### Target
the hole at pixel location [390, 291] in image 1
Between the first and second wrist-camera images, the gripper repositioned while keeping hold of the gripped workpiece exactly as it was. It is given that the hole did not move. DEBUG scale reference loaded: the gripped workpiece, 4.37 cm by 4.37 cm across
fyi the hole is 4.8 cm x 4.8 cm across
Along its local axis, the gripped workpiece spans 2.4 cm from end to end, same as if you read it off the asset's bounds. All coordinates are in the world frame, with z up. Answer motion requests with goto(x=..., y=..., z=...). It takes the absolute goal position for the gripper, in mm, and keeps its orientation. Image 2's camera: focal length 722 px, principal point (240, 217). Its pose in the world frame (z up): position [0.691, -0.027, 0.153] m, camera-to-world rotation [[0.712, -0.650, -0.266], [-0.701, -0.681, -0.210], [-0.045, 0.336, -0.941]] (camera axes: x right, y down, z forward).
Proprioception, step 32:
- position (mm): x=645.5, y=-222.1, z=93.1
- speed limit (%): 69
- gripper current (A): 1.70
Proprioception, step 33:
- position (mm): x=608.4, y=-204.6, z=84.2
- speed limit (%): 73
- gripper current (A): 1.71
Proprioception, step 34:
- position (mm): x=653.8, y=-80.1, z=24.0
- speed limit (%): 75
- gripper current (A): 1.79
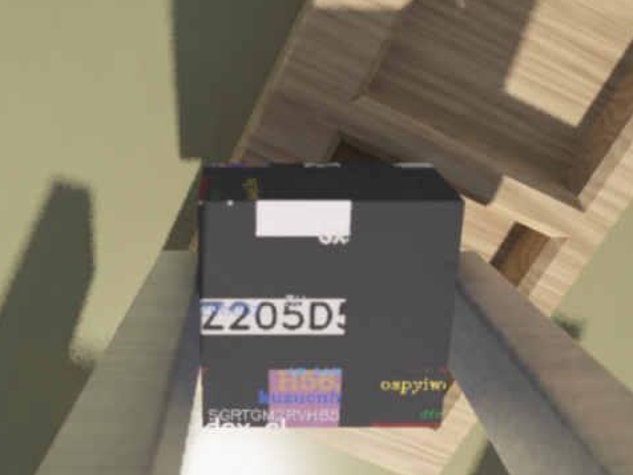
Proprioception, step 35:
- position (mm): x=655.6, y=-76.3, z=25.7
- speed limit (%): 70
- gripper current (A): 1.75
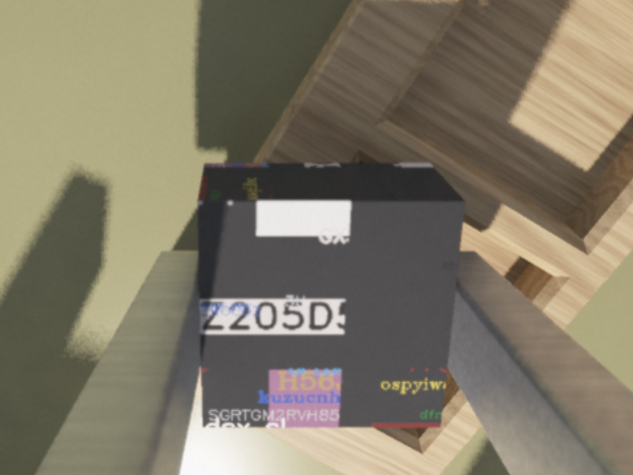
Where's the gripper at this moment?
x=655.6, y=-76.3, z=25.7
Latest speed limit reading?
70%
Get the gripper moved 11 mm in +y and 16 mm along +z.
goto(x=655.6, y=-65.3, z=41.7)
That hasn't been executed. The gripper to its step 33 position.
goto(x=608.4, y=-204.6, z=84.2)
